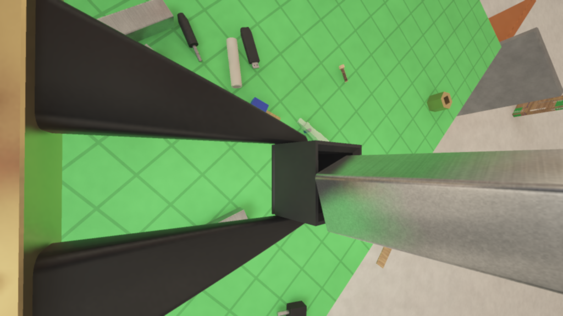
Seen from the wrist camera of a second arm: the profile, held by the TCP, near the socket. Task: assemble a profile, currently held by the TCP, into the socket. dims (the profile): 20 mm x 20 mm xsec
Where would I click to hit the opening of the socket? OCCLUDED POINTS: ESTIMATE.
[341, 181]

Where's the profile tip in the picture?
[338, 191]

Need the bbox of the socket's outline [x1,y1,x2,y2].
[322, 150, 357, 214]

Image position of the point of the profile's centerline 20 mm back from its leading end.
[402, 198]

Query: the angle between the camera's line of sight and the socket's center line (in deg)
55

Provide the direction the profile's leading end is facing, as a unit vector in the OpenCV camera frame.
[-0.68, 0.01, 0.74]

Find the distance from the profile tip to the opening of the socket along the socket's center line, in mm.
2.5

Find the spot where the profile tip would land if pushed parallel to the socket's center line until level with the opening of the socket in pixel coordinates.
[332, 191]

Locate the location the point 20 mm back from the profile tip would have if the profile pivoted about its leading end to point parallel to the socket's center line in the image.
[401, 198]

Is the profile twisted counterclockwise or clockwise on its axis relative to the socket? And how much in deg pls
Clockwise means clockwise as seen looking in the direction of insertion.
20° counterclockwise

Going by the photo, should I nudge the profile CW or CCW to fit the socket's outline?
Nudge it 20° CW.

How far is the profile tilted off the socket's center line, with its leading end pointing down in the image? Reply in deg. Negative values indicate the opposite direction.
0

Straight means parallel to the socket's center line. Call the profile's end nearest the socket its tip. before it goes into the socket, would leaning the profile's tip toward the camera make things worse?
yes

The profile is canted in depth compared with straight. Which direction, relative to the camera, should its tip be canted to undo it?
Away from the camera

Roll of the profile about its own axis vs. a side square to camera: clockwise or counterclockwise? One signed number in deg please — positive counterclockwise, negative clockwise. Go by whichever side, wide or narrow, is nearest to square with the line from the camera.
28

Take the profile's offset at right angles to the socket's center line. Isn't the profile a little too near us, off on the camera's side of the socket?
Yes

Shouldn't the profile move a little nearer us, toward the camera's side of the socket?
No
